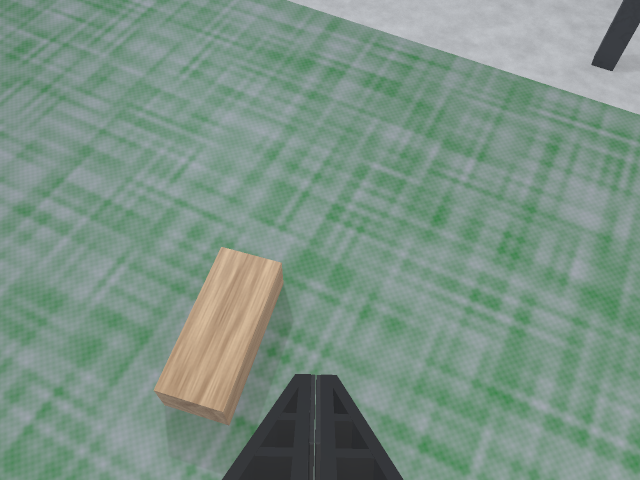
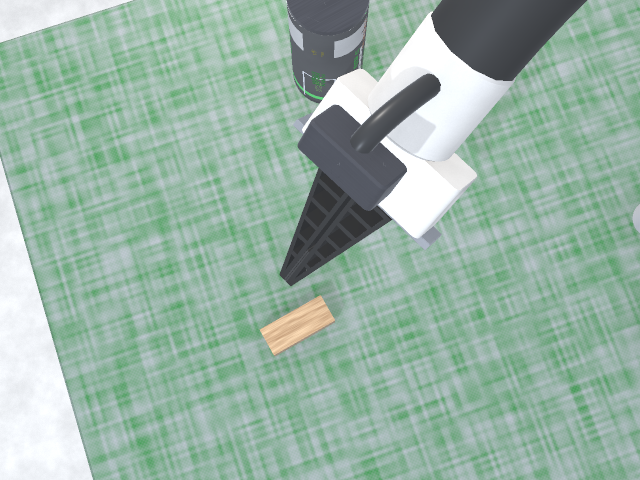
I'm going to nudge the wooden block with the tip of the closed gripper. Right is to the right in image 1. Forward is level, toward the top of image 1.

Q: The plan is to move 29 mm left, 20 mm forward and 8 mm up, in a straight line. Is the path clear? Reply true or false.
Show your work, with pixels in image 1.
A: Path of the gripper's tip: (315, 398) to (218, 322)
Height above the table: 10 mm to 18 mm
After 19 mm, a finger hits the wooden block at (243, 358).
Answer: false
